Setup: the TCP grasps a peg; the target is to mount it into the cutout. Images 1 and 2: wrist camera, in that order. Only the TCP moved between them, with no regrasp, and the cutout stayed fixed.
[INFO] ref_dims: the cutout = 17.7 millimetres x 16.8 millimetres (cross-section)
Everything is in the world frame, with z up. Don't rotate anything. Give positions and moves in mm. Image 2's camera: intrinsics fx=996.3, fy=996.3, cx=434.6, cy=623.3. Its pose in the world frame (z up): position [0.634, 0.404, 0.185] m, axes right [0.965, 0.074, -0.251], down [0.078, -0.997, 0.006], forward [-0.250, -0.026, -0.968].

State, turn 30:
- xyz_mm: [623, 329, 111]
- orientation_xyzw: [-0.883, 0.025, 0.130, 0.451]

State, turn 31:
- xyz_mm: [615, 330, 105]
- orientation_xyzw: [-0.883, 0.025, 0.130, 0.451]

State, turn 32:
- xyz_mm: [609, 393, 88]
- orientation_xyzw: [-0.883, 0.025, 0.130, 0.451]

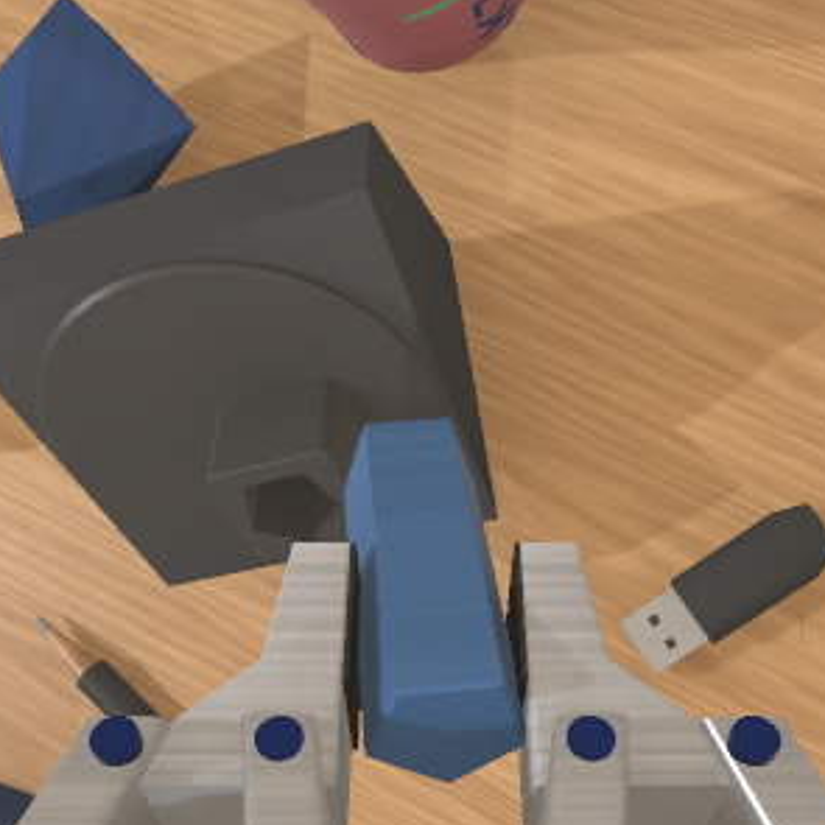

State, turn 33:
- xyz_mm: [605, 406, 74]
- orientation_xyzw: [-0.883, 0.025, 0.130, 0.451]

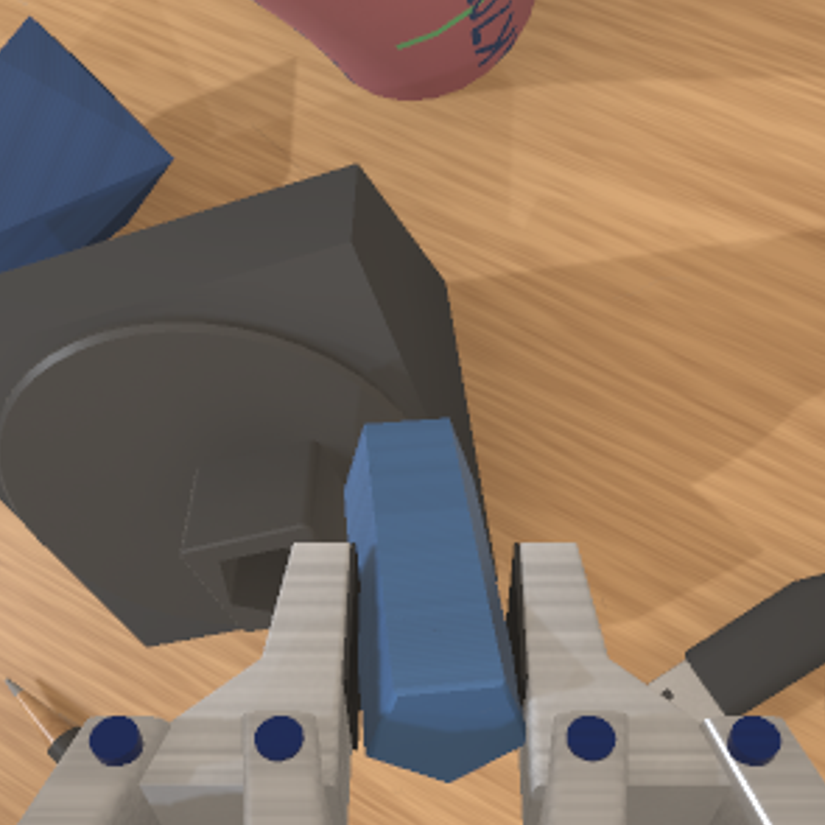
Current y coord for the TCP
406
